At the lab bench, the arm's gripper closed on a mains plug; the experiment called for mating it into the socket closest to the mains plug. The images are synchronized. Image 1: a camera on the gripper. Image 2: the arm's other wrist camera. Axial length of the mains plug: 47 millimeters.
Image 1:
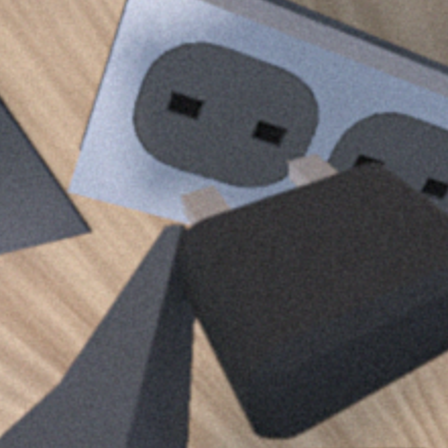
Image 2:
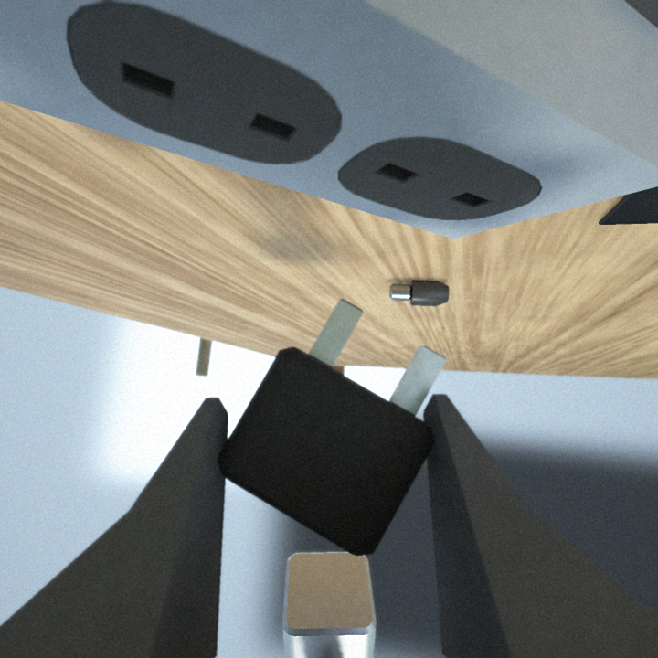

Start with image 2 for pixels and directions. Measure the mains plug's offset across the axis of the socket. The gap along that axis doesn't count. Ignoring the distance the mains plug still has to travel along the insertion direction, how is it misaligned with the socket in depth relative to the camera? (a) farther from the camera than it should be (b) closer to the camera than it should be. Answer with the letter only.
a
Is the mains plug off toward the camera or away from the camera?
away from the camera
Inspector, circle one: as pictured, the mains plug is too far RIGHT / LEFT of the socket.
Left
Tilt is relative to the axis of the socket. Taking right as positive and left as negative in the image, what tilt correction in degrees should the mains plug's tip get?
-21.9°
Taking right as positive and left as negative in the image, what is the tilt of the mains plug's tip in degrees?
21.9°
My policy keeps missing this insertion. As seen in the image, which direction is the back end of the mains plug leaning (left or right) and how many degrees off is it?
Left, 21.9 degrees
